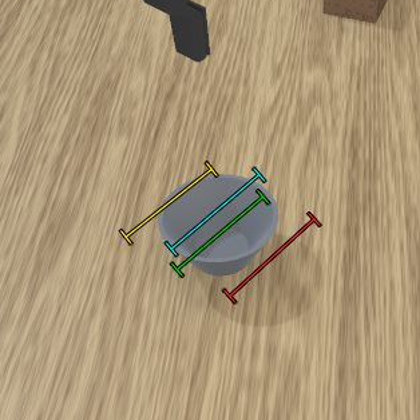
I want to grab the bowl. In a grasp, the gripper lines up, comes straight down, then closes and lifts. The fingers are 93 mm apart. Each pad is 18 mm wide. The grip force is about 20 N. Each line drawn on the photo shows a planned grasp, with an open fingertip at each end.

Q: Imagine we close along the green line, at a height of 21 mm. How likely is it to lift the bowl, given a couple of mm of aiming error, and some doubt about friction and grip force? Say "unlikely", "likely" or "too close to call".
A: likely
